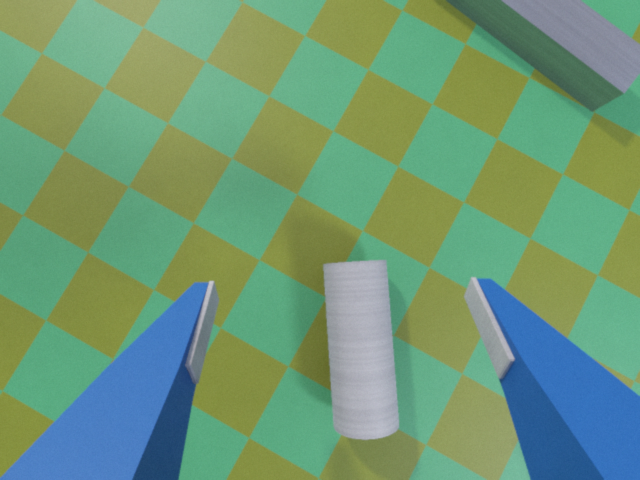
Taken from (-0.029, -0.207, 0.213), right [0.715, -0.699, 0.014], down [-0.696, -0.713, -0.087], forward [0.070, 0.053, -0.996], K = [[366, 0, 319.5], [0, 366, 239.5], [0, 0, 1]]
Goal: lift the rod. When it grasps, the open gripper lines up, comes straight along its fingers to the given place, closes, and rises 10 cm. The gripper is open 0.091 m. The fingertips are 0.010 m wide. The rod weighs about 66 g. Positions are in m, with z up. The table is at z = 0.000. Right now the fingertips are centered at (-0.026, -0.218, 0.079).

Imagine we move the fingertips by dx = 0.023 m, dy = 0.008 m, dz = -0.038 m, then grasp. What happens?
The fingers miss it, and close on air.

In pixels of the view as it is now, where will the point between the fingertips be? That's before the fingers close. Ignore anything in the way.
(358, 238)
